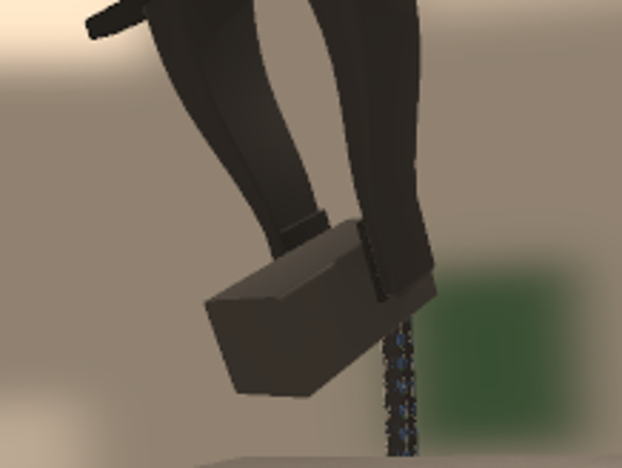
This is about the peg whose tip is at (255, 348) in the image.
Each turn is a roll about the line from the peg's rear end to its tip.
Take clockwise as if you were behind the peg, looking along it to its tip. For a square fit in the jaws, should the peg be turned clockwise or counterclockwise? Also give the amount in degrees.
0 degrees
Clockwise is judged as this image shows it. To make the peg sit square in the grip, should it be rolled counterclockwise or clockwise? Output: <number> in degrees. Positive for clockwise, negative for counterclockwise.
0
